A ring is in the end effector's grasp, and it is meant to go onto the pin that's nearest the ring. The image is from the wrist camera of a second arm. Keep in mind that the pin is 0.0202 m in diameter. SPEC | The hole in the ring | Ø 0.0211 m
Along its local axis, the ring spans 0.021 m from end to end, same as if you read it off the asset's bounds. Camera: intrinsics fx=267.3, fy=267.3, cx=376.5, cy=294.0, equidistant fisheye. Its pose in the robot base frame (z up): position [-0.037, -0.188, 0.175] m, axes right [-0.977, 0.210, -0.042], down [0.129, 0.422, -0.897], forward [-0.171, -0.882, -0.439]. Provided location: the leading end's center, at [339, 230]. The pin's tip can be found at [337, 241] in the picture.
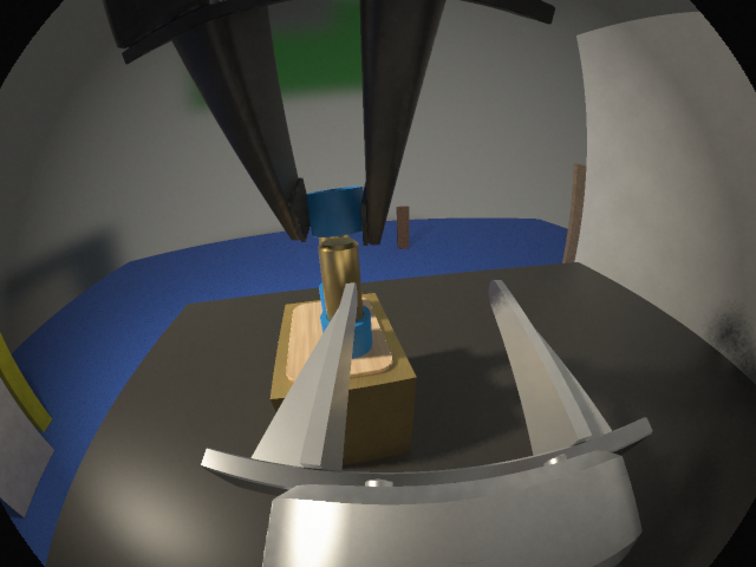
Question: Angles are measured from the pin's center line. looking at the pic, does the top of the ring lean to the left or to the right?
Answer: left
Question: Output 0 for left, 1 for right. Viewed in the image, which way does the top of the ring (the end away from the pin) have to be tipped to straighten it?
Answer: 1
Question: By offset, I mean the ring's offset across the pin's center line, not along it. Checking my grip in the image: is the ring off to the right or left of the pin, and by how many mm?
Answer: Right, 1.4 mm
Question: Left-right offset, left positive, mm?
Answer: -1.4 mm
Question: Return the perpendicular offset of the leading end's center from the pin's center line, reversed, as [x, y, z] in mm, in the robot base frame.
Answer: [1.6, 4.8, 0.0]
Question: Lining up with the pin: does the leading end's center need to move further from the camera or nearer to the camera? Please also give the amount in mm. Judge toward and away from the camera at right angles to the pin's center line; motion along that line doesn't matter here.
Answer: Unclear from this view: probably between 13.0 mm nearer and 2.0 mm nearer. A closer look or another angle would help.
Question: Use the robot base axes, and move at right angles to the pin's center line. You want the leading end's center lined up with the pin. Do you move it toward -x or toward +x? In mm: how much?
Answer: 1.6 mm +x
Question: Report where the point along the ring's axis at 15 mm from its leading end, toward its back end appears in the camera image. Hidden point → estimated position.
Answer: [335, 201]
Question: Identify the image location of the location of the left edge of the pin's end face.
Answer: [321, 243]
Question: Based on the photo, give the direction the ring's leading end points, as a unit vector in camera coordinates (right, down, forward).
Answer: [0.09, 0.90, 0.44]
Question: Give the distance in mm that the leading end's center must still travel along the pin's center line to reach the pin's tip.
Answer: 4.6 mm
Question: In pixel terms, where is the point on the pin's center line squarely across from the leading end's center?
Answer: [336, 232]
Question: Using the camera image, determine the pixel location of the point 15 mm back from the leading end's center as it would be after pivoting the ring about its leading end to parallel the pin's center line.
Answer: [337, 201]
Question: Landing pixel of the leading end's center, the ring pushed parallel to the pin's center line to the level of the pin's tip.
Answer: [340, 238]
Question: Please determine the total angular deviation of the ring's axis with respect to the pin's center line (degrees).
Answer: 3
